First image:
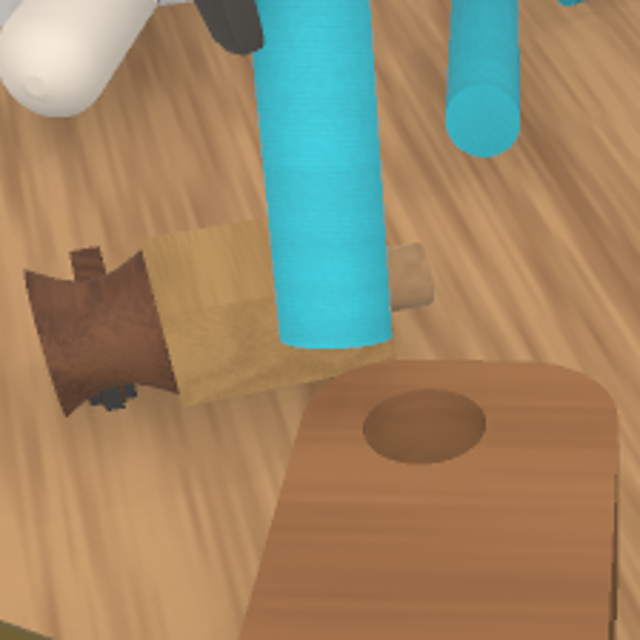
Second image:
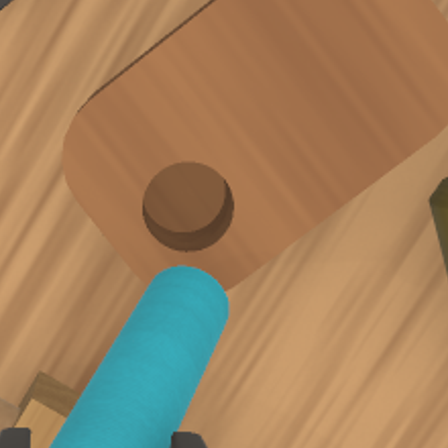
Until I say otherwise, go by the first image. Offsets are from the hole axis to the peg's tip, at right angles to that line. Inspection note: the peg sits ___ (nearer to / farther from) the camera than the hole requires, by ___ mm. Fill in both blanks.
Farther from, 11.4 mm
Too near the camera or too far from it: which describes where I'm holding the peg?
Too far from it.
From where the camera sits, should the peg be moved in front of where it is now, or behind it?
in front
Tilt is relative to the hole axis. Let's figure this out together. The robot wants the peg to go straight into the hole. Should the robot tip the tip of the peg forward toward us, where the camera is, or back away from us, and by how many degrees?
Back away from us, 23 degrees.
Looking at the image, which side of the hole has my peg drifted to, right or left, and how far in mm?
Left, 9.1 mm
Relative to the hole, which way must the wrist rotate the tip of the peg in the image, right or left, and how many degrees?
Right, 4 degrees
